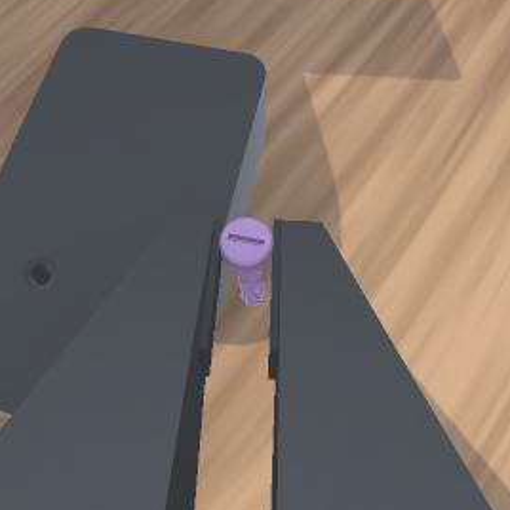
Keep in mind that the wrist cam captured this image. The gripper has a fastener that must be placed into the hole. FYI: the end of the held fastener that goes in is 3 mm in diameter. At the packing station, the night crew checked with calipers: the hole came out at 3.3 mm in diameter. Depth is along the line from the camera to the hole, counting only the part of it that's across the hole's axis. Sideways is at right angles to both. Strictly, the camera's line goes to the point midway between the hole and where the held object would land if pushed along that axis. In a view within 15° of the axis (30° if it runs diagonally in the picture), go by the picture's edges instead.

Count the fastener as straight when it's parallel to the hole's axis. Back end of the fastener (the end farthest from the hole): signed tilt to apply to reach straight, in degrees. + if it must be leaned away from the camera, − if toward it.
-3°
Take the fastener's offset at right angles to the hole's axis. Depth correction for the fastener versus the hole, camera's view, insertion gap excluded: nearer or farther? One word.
farther
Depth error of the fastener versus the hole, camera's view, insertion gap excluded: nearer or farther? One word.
nearer
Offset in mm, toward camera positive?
16.2 mm
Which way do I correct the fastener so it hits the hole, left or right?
left
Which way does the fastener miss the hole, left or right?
right
